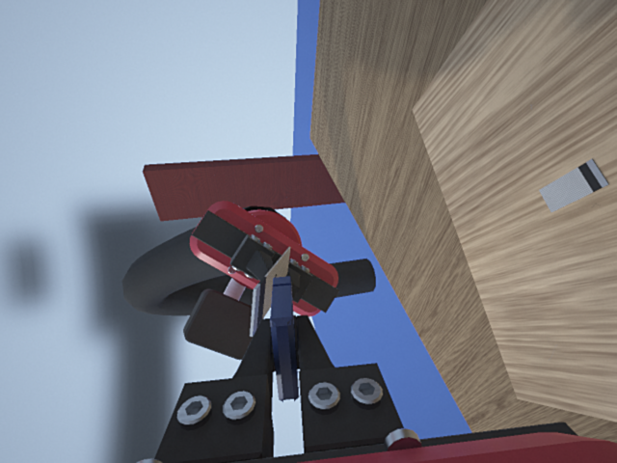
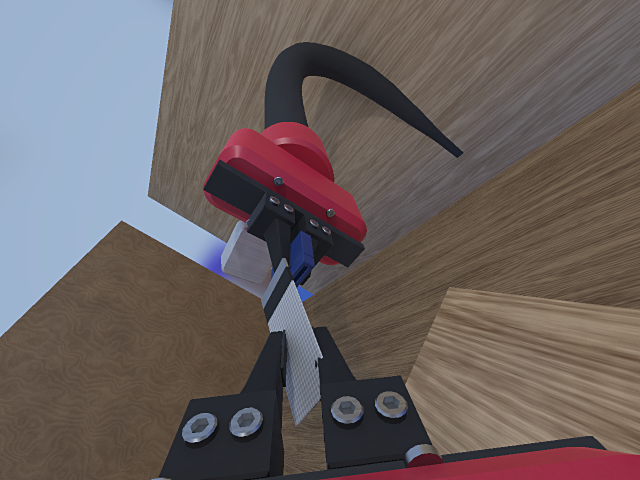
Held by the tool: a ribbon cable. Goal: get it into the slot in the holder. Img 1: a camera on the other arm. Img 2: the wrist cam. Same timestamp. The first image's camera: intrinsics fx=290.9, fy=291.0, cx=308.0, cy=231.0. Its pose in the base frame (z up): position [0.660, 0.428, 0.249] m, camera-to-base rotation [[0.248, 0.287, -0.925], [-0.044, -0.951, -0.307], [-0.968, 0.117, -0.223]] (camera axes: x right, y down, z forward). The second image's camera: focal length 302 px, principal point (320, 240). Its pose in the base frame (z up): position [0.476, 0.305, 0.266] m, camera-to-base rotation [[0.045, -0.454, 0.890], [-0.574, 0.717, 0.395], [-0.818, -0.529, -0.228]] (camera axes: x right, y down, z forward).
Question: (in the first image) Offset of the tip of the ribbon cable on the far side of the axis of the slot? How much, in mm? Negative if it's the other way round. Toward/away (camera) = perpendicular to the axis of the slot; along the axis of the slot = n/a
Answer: 9.4
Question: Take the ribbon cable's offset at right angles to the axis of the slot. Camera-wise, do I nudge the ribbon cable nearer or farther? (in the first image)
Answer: nearer
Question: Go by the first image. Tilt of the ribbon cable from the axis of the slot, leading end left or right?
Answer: Left
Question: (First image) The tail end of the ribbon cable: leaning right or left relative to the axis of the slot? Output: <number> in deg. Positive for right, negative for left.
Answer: 18
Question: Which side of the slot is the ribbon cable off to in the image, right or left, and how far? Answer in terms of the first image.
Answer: Left, 11.1 mm
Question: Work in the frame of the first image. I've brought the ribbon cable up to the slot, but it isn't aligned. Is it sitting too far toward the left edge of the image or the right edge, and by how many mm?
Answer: The left edge, 11.1 mm
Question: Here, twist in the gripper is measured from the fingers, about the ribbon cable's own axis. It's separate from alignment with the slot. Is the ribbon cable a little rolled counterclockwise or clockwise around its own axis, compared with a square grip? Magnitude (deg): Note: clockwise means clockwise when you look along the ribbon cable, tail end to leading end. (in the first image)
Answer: 29 degrees clockwise
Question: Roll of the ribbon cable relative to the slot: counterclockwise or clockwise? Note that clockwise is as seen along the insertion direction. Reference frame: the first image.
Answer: Counterclockwise
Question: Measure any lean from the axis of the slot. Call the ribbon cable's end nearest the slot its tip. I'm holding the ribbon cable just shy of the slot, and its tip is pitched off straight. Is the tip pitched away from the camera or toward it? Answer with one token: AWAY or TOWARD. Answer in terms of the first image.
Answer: AWAY
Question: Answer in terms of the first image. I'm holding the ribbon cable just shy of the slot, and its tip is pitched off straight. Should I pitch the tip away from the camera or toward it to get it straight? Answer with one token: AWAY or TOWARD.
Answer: TOWARD
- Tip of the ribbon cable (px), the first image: (252, 313)
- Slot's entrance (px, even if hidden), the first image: (284, 311)
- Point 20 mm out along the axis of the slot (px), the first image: (284, 283)
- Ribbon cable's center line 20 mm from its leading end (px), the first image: (271, 287)
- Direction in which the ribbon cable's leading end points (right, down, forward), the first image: [-0.24, 0.31, -0.92]
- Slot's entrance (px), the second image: (291, 285)
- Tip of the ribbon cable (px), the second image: (272, 280)
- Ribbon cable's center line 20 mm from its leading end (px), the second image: (288, 329)
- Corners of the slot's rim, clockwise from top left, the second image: (304, 266), (308, 268), (278, 303), (275, 301)
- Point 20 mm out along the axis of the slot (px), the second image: (292, 323)
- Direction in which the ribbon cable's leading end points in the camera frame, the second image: [-0.34, -0.65, 0.68]
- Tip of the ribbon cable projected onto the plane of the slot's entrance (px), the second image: (273, 259)
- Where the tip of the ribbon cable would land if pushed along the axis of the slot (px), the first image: (249, 333)
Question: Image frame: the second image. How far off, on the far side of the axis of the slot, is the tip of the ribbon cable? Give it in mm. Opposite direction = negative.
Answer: -12.8
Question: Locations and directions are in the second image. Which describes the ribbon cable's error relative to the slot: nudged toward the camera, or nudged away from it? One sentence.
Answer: It's nudged toward the camera.
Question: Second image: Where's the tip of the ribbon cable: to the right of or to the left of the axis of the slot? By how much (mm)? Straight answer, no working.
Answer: 7.0 mm left
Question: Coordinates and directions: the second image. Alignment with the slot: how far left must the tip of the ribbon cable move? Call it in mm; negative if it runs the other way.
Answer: -7.0
